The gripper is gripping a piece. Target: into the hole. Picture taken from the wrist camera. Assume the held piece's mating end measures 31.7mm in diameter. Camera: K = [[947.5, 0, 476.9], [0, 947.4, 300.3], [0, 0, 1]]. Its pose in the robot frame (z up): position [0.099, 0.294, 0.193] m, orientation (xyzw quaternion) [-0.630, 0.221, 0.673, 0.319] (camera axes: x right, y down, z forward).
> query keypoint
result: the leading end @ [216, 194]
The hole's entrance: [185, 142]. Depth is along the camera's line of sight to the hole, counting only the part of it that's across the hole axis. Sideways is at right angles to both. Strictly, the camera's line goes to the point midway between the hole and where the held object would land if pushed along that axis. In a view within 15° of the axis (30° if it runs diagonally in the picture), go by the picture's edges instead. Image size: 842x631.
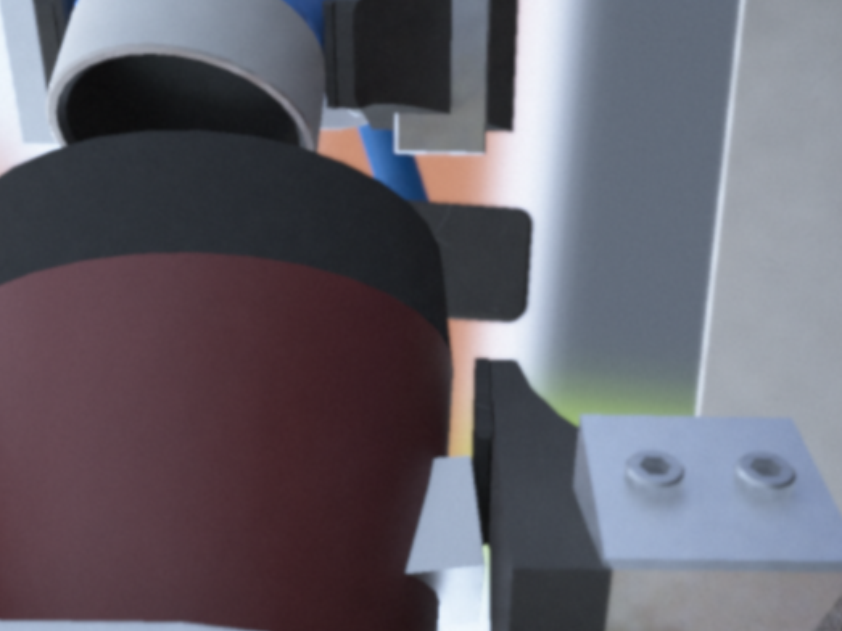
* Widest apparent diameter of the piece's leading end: 181 px
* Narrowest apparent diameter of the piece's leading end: 106 px
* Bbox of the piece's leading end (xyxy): [124, 136, 304, 243]
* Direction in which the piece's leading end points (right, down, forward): [-0.11, -0.85, 0.51]
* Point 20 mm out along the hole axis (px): [159, 261]
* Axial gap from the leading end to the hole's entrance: 10.3 mm
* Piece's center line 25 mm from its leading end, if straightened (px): [185, 361]
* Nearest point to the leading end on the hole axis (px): [172, 201]
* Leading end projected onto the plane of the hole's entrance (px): [227, 134]

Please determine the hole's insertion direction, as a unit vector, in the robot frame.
[0.25, 0.96, 0.14]

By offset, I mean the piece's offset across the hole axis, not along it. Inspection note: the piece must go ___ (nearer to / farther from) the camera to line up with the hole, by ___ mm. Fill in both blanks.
Farther from, 3.8 mm

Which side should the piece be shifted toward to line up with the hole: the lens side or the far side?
the far side

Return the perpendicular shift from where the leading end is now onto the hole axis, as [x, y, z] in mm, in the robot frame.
[-1.6, -0.5, 6.3]

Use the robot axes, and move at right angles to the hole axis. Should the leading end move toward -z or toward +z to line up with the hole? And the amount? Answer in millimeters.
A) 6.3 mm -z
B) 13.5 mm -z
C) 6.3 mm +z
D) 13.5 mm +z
C

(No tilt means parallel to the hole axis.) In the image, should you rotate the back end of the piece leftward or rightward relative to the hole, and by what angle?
Leftward, 6°

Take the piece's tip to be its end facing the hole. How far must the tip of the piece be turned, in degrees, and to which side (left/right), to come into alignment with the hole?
6 degrees, right

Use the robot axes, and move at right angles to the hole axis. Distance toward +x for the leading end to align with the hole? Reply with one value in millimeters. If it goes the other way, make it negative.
-1.6

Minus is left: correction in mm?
-5.3 mm

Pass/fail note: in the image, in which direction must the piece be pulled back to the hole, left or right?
Left
